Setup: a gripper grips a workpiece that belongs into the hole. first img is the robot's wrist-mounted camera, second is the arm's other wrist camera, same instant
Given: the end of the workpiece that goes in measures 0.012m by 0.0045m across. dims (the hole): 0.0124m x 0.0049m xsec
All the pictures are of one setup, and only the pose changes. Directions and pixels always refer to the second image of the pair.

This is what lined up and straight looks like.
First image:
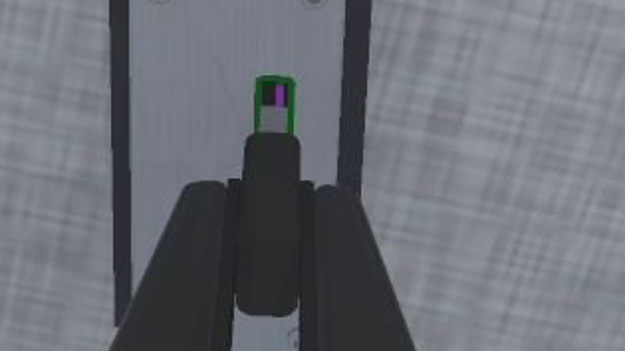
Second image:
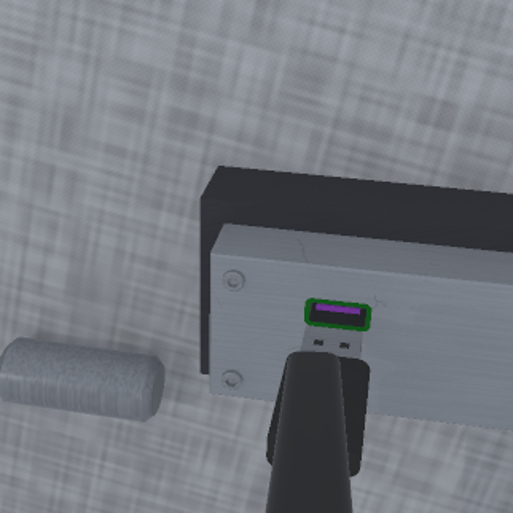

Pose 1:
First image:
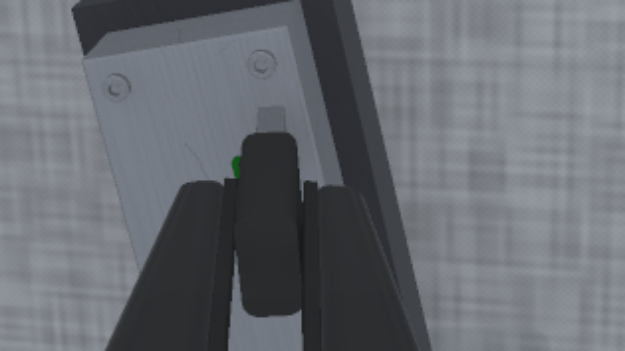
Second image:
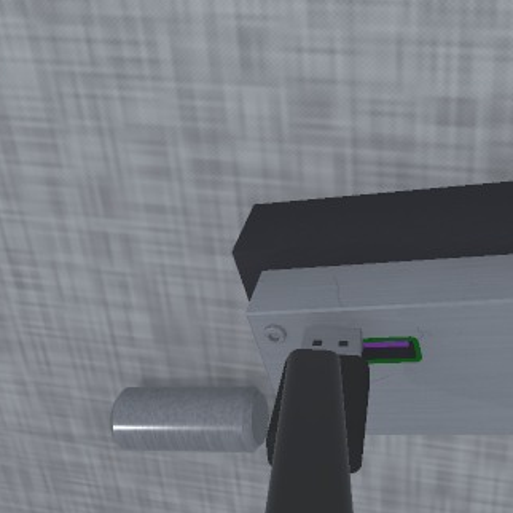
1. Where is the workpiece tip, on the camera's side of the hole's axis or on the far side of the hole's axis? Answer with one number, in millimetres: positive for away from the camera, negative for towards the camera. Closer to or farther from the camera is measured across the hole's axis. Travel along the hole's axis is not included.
-1.1
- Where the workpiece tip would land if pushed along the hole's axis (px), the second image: (334, 333)
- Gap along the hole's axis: 1.0 mm

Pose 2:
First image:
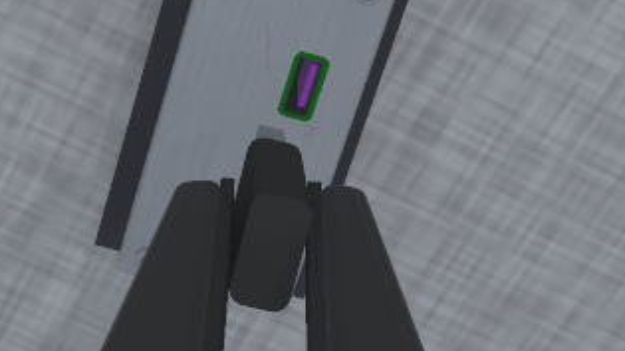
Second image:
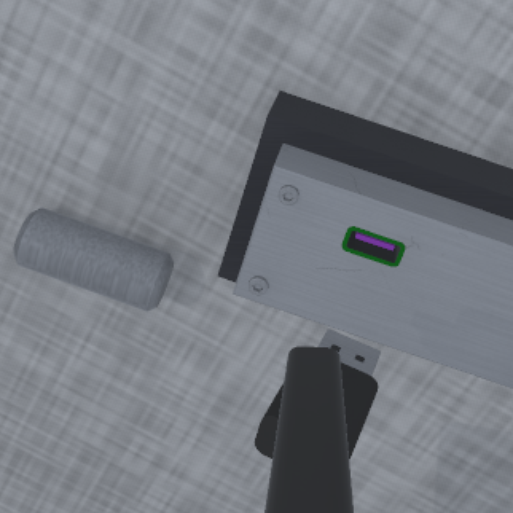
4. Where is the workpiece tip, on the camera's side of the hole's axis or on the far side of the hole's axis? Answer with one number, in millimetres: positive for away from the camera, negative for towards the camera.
7.3
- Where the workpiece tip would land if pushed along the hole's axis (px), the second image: (362, 271)
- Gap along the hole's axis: 31.1 mm

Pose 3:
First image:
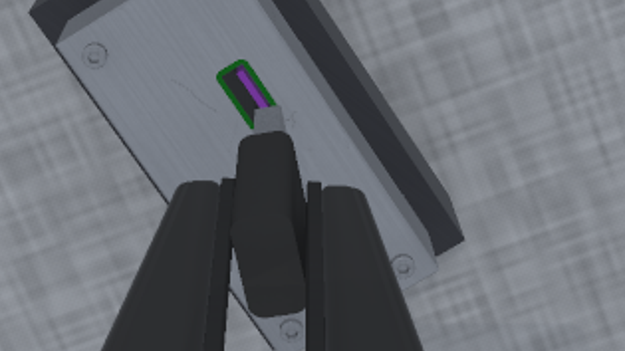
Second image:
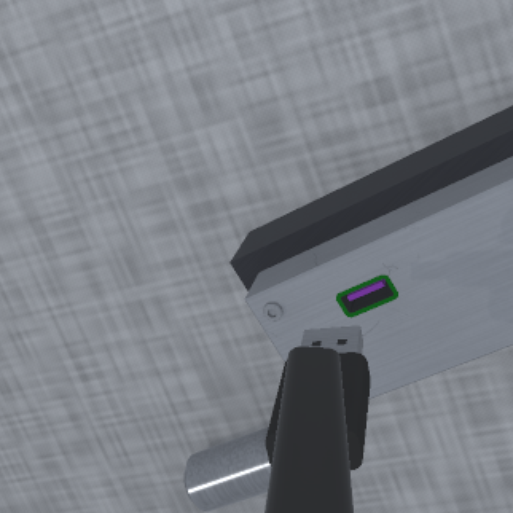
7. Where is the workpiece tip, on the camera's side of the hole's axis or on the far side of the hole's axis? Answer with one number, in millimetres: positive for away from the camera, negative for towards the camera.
-3.6
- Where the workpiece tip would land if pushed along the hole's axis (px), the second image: (353, 277)
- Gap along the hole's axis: 25.7 mm
